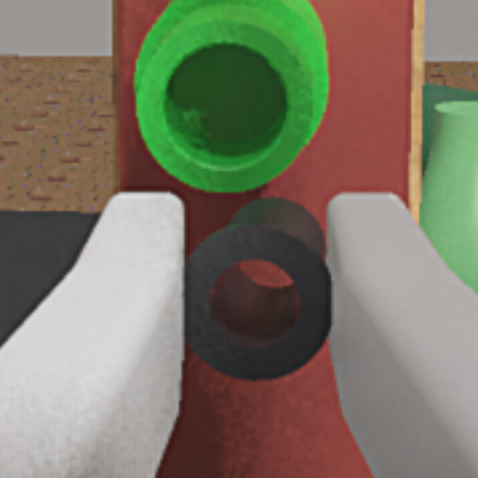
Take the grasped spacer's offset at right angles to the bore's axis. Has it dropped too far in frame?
Yes
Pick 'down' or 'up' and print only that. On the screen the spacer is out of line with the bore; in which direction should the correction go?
up
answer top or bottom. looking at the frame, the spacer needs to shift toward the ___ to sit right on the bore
top
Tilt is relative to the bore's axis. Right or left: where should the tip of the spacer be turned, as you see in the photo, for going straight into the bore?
left
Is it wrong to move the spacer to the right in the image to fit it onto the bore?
Yes
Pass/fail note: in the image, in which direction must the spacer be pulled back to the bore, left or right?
Left
